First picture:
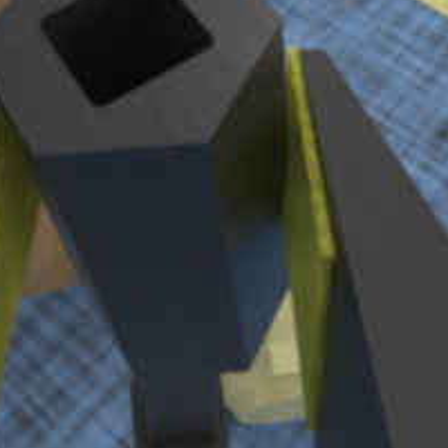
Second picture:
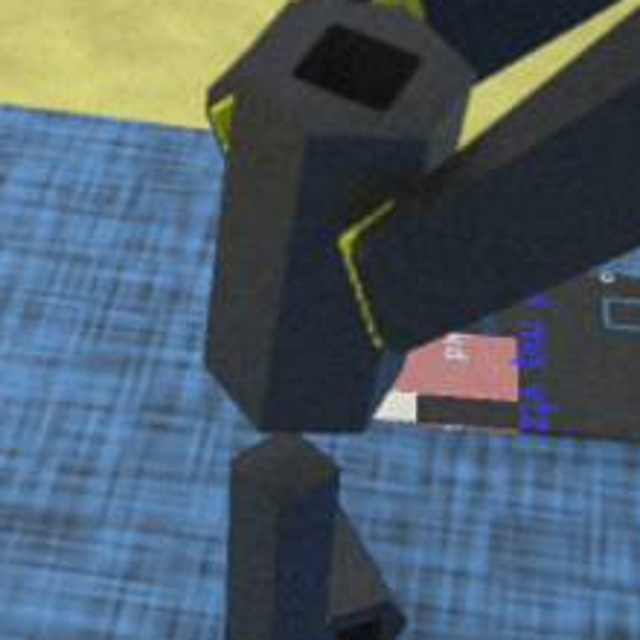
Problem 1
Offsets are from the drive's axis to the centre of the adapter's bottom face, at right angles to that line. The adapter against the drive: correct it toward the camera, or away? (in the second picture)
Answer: toward the camera

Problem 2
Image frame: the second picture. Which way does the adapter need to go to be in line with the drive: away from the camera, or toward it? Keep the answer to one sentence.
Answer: It needs to go toward the camera.

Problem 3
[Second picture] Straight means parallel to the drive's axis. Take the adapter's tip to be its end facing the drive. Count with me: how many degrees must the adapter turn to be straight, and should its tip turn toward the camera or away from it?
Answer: 4 degrees, toward the camera.

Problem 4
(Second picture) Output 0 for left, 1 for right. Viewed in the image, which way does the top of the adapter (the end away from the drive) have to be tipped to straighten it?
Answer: 0

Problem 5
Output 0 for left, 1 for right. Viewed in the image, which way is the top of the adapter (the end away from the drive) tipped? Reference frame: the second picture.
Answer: 1

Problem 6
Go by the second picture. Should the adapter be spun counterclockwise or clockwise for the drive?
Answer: Clockwise

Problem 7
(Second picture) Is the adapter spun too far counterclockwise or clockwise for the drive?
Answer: Counterclockwise

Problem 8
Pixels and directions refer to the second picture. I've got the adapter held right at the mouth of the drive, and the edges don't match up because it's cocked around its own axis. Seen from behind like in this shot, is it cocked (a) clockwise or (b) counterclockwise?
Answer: b

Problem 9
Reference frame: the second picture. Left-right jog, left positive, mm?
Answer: 1.3 mm

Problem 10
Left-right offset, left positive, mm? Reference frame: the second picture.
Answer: -1.3 mm
